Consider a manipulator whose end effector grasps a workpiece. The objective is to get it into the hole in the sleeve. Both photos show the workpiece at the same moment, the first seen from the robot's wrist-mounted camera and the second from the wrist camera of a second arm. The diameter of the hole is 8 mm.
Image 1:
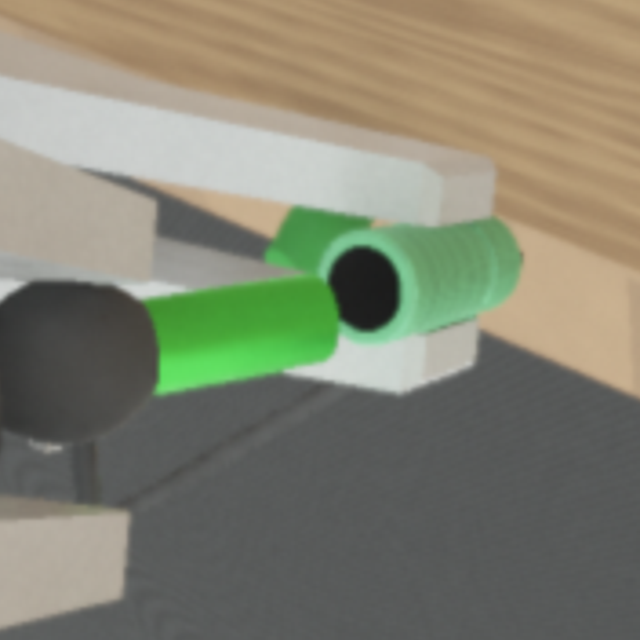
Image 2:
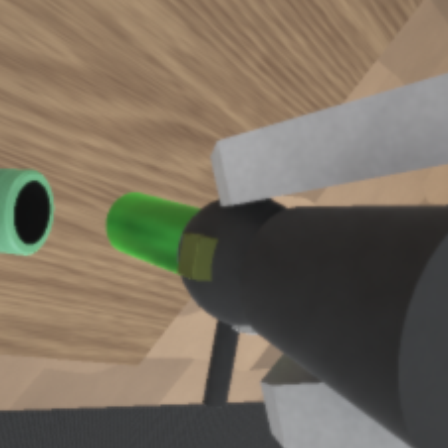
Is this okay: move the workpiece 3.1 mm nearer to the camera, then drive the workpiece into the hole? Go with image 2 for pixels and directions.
Not yet. Swing the workpiece's rear end 7° toward the top of the picture and 31° further from the camera, pivoting on its tip. Then make that move, and push it straight in.
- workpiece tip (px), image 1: (319, 317)
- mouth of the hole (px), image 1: (364, 288)
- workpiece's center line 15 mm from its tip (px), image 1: (142, 346)
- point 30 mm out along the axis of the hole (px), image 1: (146, 343)
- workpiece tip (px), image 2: (131, 222)
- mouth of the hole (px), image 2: (32, 212)
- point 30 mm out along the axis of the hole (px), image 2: (271, 231)
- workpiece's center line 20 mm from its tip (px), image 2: (240, 257)
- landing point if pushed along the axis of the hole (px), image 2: (46, 215)
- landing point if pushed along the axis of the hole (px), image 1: (393, 297)
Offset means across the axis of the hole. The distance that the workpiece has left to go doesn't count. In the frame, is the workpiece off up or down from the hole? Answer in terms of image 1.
down
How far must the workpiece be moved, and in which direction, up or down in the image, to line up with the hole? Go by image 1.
1.4 mm up
